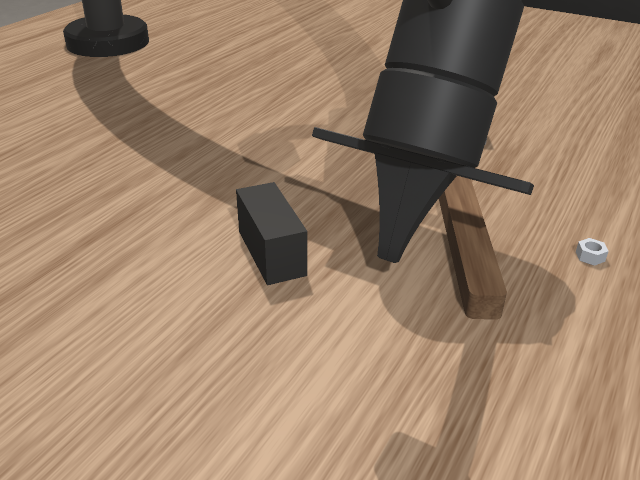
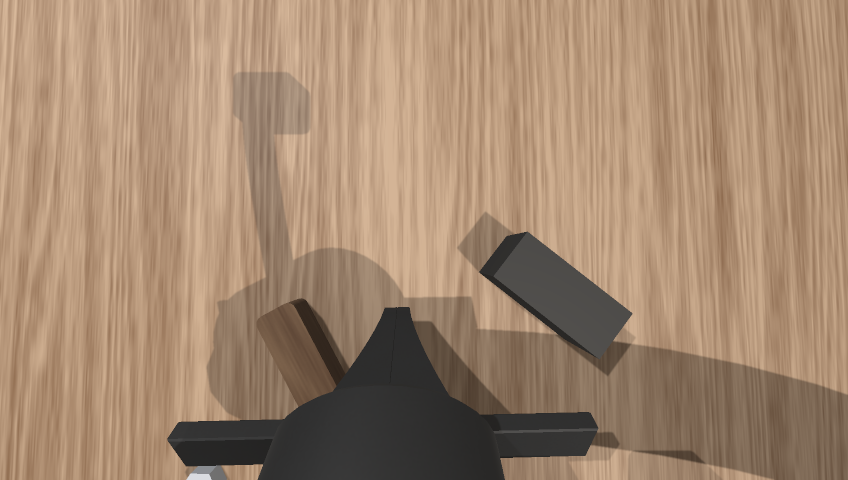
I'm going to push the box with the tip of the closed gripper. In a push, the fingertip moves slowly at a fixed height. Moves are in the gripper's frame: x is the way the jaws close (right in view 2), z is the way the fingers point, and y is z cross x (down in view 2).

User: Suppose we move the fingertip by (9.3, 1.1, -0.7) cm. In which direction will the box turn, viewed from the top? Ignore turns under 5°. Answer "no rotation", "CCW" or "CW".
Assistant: CCW
